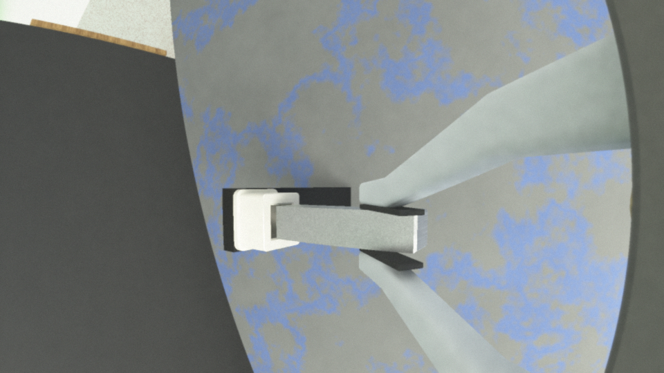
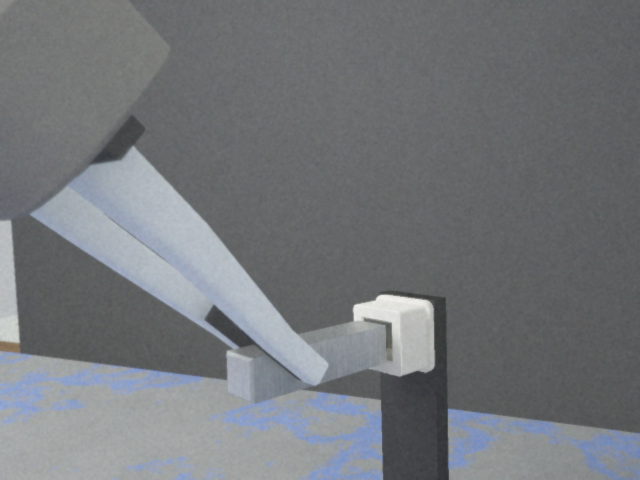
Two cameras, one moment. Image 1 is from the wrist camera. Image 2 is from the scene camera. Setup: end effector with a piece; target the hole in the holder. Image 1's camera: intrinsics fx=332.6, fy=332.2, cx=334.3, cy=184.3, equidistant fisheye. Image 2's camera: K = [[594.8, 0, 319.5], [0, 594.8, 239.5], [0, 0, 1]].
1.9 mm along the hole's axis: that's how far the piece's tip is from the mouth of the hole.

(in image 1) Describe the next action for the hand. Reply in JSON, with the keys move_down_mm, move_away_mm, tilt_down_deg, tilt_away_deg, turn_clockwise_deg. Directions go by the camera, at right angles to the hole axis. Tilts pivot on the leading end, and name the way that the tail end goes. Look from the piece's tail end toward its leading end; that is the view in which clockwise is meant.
{"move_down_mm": 0.0, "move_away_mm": -0.1, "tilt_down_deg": 0, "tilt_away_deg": 0, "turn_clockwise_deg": 0}
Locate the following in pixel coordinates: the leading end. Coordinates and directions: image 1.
(285, 221)
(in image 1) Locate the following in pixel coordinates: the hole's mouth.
(282, 220)
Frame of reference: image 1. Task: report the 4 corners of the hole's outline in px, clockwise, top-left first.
(271, 205), (293, 203), (293, 235), (272, 239)
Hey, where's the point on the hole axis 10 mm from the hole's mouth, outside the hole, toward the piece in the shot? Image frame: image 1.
(297, 222)
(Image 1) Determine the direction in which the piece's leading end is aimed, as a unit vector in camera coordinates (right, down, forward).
[-0.85, 0.00, 0.53]
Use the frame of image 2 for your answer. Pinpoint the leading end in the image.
(373, 340)
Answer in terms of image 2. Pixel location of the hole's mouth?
(376, 339)
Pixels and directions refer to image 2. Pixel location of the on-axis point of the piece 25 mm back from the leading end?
(333, 351)
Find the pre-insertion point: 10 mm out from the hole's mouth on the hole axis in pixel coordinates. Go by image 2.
(361, 343)
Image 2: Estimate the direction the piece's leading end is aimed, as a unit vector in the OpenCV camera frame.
[0.74, -0.07, 0.67]
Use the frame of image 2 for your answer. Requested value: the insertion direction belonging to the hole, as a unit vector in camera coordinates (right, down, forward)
[0.74, -0.07, 0.67]
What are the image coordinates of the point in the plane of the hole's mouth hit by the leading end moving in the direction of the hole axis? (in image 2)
(376, 339)
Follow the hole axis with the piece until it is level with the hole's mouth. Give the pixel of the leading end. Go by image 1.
(282, 220)
